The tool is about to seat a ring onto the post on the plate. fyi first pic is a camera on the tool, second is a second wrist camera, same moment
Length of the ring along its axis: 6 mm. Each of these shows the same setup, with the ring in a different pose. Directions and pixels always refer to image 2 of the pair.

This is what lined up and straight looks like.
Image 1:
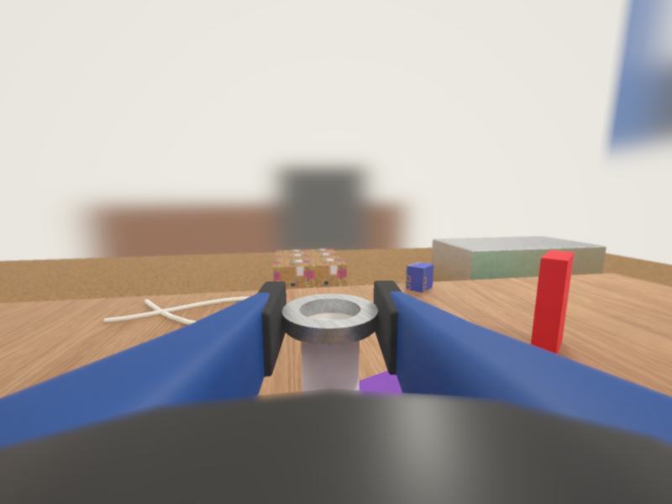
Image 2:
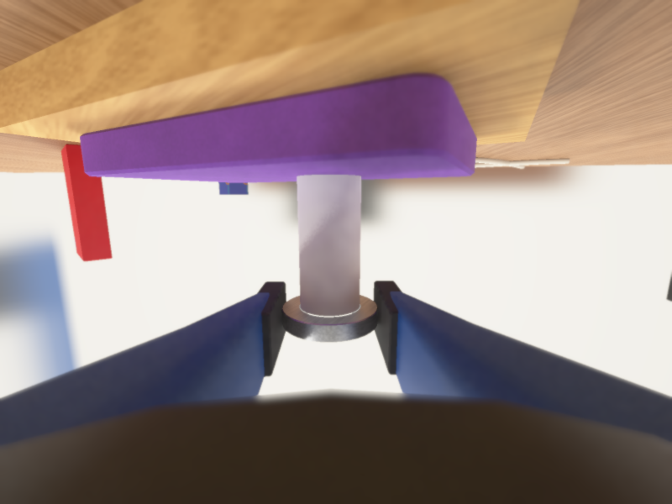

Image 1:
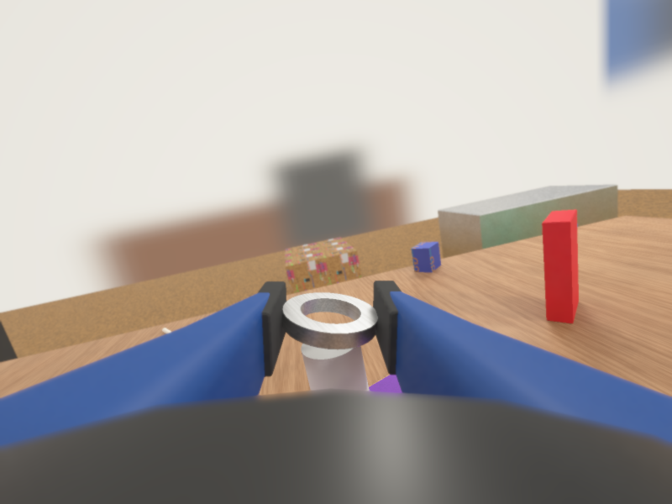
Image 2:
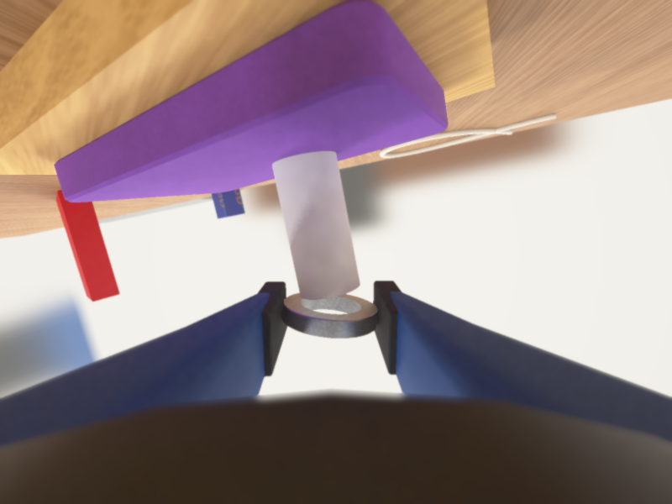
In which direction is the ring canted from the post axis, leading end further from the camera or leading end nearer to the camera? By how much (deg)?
0 deg

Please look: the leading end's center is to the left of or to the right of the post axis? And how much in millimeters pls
0.8 mm left

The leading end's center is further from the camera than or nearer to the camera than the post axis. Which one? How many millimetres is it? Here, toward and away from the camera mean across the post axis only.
2.0 mm further

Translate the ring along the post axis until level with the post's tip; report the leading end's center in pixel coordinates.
(327, 288)

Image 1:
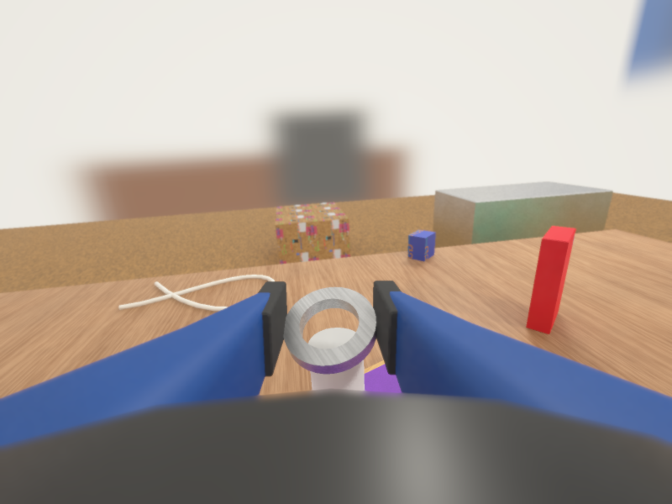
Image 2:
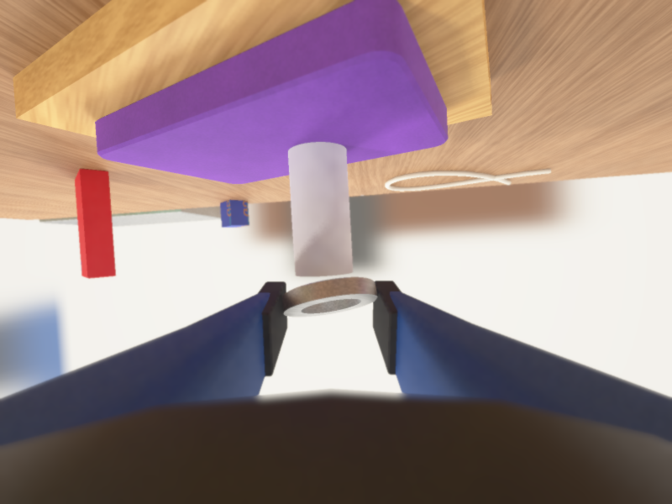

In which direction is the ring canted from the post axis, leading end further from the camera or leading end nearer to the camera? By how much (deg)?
21 deg further

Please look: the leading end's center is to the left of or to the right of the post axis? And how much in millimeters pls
1.3 mm right

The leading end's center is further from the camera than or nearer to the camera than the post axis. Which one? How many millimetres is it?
1.5 mm nearer

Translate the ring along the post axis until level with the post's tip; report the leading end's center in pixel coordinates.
(327, 273)

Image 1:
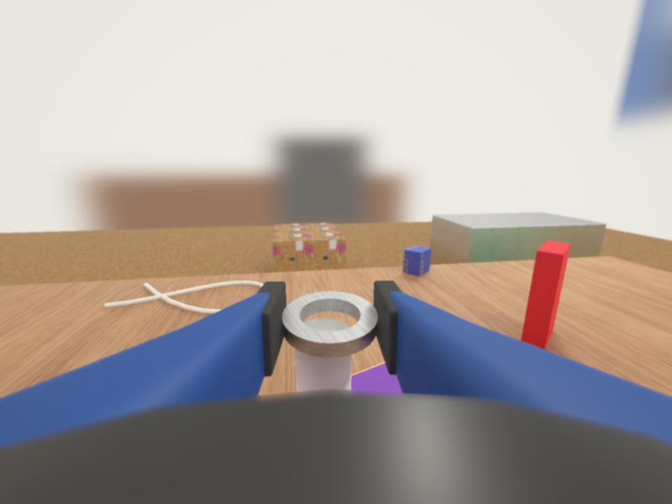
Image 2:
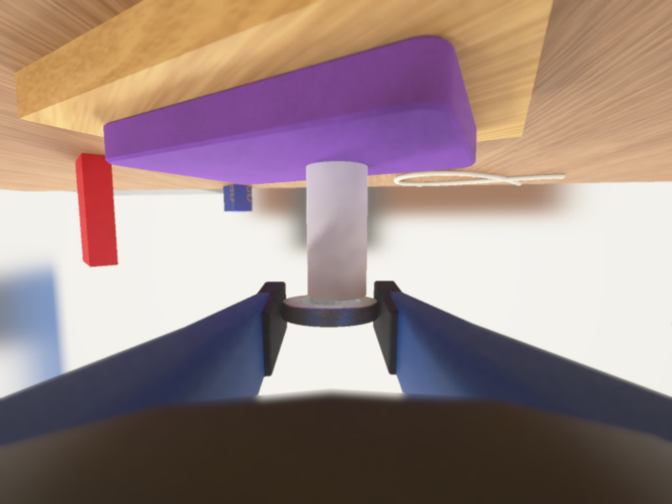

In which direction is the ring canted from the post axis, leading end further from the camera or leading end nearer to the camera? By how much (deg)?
5 deg further

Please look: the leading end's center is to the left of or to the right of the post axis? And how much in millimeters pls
2.5 mm left

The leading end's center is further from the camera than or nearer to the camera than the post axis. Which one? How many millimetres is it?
0.8 mm nearer

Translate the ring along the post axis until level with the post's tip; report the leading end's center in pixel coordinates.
(330, 294)
